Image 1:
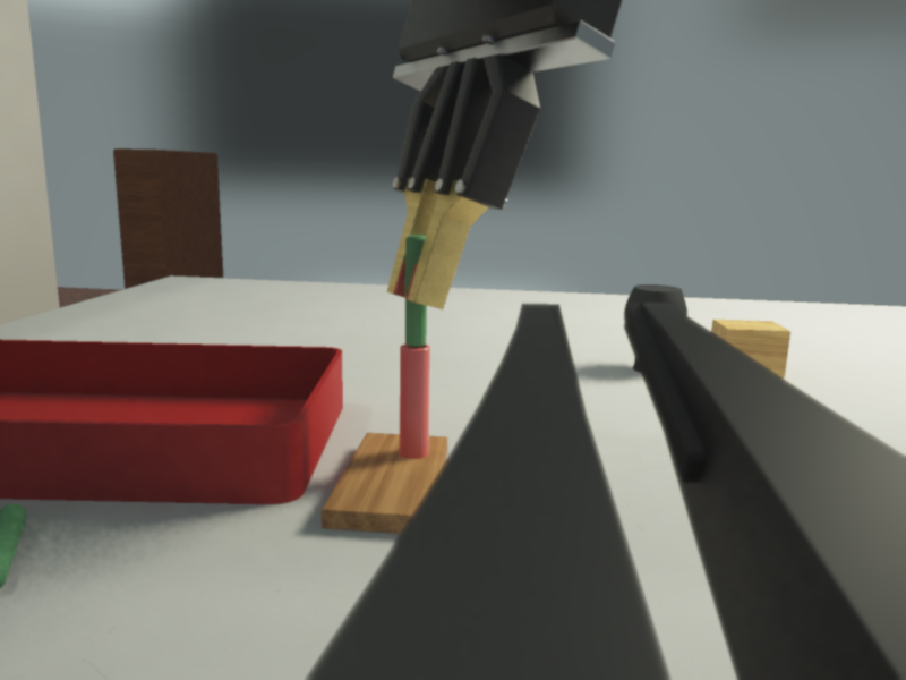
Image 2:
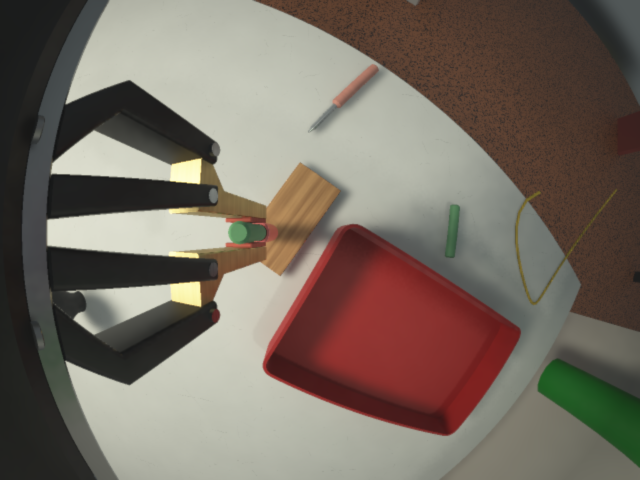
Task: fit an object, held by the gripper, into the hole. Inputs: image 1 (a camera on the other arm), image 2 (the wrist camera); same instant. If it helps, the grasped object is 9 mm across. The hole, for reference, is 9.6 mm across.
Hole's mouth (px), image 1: (415, 346)
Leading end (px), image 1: (415, 345)
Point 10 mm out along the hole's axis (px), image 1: (415, 322)
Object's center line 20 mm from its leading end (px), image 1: (416, 297)
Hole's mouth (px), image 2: (258, 232)
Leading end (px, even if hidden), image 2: (258, 232)
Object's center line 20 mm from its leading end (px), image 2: (251, 232)
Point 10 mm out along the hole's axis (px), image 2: (255, 232)
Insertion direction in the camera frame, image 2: [-0.03, 0.00, 1.00]
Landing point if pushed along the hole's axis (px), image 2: (258, 232)
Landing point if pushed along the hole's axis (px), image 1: (415, 346)
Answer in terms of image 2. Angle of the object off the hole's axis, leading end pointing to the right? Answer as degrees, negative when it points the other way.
0
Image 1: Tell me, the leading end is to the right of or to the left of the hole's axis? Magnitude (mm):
0.1 mm right
